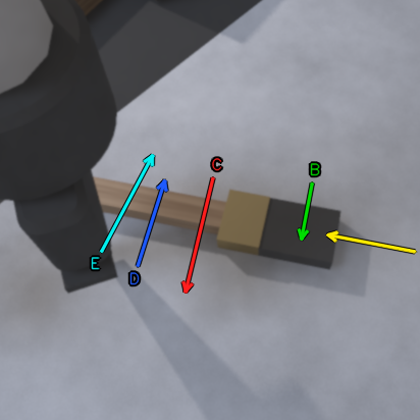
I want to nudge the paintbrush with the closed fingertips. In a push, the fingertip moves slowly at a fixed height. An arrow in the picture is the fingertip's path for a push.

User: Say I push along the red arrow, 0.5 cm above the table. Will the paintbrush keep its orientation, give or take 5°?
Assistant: No
